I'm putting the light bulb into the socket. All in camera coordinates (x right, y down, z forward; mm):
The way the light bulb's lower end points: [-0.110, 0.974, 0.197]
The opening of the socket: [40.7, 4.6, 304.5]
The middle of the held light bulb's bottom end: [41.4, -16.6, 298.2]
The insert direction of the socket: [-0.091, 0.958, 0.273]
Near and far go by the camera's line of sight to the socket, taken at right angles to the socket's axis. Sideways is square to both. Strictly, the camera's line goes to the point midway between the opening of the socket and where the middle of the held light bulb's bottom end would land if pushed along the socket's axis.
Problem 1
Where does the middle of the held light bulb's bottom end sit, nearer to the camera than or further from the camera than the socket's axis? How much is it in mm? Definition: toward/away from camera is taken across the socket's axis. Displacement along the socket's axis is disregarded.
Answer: 0 mm

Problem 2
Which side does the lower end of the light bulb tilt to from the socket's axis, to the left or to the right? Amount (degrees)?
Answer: 0.3° left

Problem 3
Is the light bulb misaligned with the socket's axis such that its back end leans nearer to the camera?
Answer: no

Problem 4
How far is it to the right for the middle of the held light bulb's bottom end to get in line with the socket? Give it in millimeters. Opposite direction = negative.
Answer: 1
